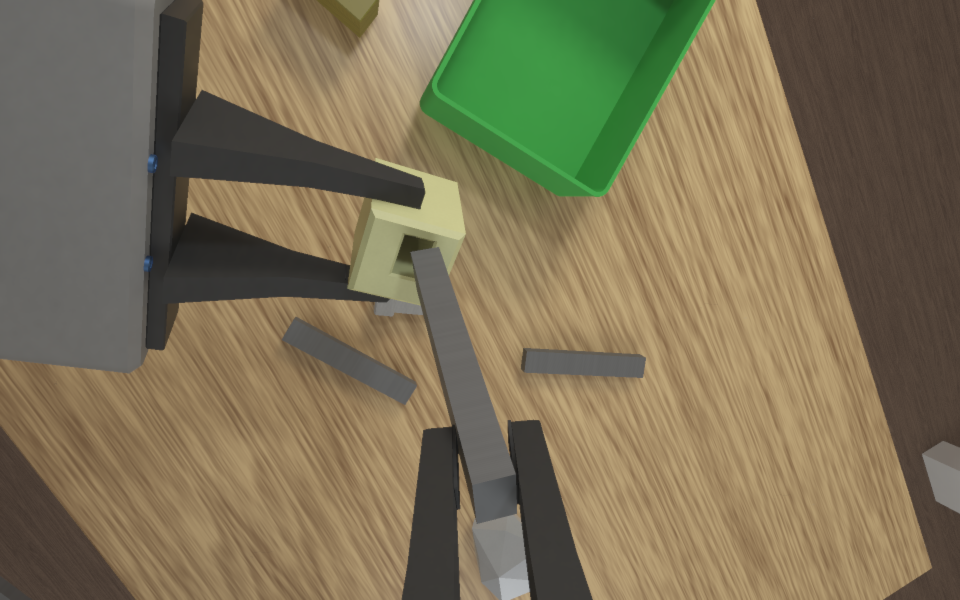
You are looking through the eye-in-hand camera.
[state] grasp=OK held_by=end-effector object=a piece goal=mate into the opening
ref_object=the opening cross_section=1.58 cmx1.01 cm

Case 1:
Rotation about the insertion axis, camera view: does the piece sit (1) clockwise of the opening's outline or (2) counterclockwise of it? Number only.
2
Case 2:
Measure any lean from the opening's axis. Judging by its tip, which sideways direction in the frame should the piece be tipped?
Right
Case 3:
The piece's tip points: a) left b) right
a
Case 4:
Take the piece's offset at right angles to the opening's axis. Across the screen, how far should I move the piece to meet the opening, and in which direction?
4.8 mm to the left
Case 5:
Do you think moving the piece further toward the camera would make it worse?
No
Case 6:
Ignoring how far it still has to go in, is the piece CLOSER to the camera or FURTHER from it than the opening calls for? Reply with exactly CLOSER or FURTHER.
FURTHER
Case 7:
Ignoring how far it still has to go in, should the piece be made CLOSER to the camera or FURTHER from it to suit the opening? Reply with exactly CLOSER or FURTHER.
CLOSER
